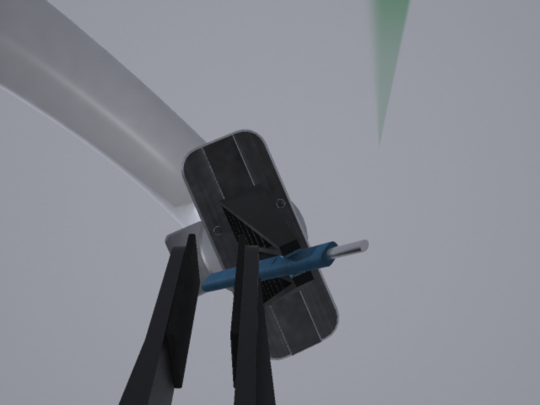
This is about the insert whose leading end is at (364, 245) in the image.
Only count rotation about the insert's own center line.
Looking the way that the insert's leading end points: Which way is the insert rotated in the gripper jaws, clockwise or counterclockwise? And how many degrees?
clockwise, 19°
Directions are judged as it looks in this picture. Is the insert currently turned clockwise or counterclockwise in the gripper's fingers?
counterclockwise
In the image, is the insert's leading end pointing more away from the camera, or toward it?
toward
